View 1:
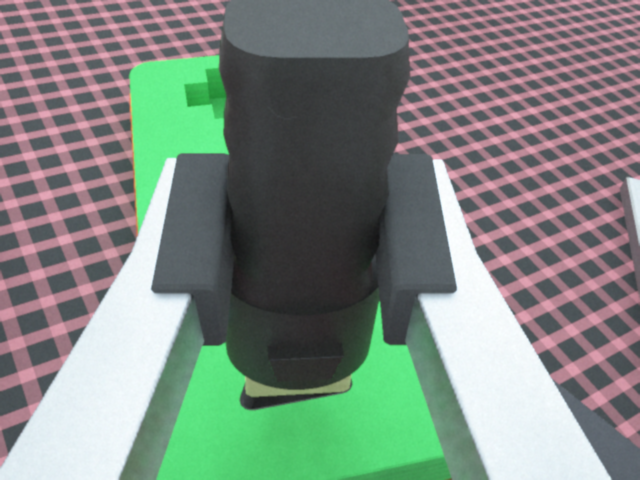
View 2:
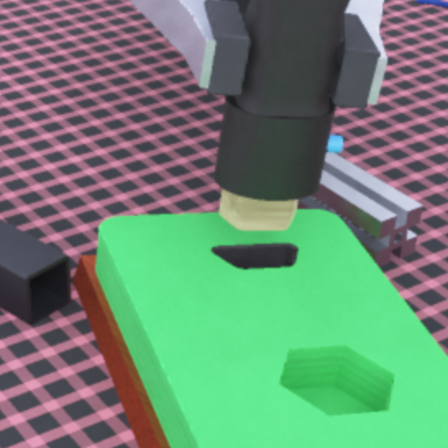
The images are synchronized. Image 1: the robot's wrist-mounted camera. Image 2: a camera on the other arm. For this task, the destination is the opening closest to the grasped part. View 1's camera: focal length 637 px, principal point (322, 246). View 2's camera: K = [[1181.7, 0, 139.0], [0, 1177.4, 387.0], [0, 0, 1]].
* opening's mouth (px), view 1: (293, 377)
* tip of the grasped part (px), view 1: (296, 376)
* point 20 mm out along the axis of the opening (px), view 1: (294, 321)
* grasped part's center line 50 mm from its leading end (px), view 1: (307, 183)
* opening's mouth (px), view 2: (259, 256)
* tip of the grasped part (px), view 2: (259, 222)
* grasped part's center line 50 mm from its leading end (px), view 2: (293, 29)
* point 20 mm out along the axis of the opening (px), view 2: (273, 184)
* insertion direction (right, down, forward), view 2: [-0.11, 0.79, 0.60]
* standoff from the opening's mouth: 7.3 mm
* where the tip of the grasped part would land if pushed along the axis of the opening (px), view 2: (254, 247)
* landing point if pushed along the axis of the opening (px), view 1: (296, 395)
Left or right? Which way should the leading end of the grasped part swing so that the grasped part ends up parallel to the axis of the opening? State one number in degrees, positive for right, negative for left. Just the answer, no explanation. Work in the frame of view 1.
+1.1
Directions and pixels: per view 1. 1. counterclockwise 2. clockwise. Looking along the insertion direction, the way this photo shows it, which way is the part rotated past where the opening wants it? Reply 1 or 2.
2
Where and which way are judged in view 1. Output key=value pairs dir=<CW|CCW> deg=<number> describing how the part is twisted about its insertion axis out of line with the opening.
dir=CW deg=7.6
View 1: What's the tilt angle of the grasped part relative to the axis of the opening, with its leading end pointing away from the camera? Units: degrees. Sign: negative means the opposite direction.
-1.5
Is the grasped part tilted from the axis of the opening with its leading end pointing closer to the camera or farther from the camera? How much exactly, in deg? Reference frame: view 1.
closer, 1.5°
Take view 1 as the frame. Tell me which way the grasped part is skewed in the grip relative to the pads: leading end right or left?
left
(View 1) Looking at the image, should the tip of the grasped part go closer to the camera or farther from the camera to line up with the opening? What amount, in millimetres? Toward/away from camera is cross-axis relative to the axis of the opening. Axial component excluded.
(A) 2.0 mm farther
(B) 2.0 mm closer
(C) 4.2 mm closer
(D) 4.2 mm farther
D
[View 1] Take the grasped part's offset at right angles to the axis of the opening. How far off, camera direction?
4.2 mm too close to the camera.
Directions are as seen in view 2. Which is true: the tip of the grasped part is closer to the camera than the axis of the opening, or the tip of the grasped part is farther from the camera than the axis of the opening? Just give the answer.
farther
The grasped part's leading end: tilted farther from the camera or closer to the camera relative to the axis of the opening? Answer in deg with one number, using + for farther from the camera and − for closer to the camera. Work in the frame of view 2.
+1.7
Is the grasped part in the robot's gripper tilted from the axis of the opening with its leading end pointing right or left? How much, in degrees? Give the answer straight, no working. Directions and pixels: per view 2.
right, 0.8°
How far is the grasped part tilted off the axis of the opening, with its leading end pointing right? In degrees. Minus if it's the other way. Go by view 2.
+0.8
